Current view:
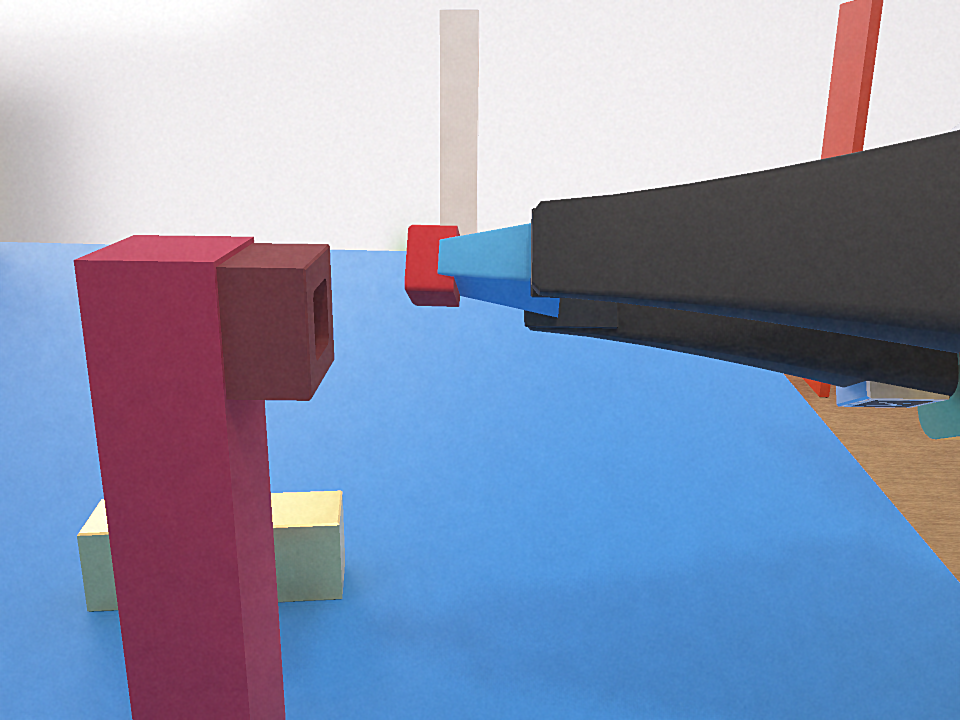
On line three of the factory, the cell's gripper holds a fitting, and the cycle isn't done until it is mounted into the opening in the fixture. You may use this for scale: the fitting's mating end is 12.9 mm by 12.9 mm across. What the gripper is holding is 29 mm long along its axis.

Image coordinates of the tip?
(410, 266)
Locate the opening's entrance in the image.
(321, 318)
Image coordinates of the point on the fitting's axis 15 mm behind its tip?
(488, 268)
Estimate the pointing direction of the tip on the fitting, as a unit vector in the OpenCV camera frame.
[-1.00, -0.04, 0.07]
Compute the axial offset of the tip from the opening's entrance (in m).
0.0185
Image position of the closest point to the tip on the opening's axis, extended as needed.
(413, 320)
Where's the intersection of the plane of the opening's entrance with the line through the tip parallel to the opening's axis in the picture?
(315, 264)
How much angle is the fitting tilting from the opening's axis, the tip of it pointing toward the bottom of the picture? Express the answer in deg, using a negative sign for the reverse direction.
-1.0
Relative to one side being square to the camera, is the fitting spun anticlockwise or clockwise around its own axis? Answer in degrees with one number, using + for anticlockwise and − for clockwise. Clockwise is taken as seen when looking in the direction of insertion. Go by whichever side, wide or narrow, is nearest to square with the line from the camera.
-16.8
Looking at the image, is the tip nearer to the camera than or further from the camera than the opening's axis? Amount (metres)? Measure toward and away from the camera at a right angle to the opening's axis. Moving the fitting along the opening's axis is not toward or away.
0.0062 m nearer
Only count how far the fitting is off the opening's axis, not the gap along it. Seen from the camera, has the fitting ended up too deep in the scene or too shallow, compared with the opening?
Too shallow
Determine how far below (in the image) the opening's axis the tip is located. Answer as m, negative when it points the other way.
-0.0106
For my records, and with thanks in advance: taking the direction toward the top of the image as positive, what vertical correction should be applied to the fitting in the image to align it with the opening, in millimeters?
-10.6 mm
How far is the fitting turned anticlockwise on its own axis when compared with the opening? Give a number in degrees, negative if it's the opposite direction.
-28.2
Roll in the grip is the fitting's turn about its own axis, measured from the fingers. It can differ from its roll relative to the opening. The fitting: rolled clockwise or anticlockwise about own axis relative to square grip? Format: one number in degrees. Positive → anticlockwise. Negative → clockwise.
-2.0
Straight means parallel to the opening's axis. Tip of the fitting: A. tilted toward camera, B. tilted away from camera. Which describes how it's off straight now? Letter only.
B
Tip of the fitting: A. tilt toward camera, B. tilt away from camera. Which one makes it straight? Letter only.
A
